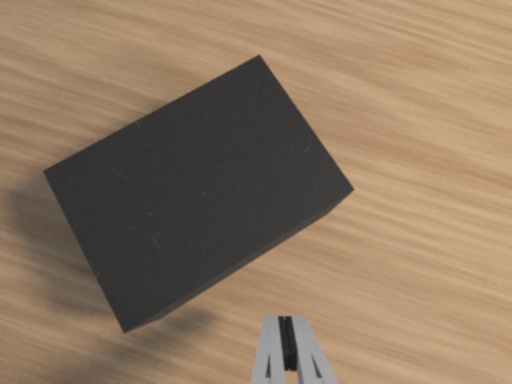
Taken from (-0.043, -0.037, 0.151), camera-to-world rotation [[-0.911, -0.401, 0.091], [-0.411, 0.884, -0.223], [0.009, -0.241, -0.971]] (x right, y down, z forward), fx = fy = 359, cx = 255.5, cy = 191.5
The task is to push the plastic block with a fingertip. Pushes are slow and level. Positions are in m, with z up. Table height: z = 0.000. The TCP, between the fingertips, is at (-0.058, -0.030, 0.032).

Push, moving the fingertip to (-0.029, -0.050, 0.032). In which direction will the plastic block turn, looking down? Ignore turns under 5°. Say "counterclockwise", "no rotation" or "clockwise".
no rotation
